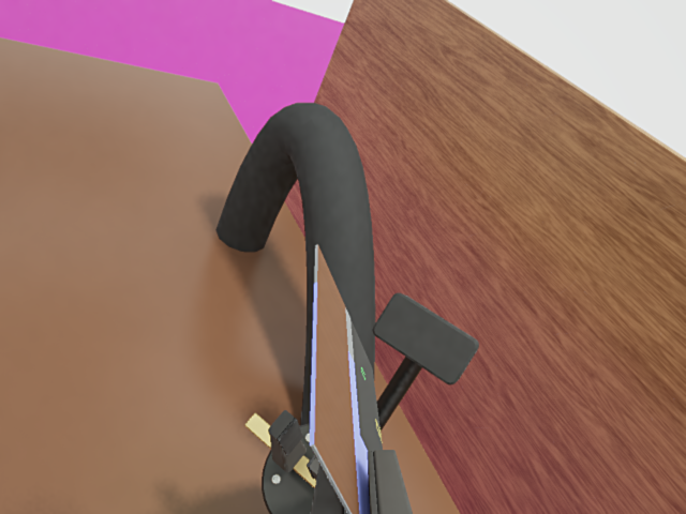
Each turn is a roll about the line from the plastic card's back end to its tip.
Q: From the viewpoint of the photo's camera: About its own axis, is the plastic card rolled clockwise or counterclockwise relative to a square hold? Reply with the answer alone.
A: Counterclockwise
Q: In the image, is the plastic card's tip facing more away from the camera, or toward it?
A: Away
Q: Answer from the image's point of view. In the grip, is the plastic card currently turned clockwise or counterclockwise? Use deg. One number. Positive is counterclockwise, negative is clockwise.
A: 17.9
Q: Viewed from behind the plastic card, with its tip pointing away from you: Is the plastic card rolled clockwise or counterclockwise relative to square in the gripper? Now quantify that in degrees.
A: Counterclockwise, 17.9 degrees
